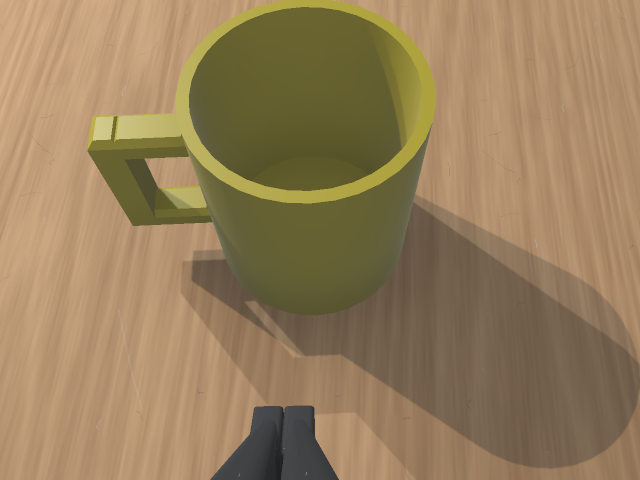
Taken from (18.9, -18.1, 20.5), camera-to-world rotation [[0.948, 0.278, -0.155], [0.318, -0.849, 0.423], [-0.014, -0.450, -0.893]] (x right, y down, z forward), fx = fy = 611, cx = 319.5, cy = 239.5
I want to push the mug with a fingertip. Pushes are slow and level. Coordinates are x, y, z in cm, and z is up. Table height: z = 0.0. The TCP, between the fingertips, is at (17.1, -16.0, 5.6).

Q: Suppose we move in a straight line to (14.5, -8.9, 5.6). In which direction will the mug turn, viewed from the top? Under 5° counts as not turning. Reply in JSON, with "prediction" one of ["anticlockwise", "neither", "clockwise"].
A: {"prediction": "neither"}

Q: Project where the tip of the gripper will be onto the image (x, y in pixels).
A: (283, 162)

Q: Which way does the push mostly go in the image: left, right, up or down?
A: up

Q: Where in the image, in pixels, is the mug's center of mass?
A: (291, 182)

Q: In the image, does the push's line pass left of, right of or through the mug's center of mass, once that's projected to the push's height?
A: Through it
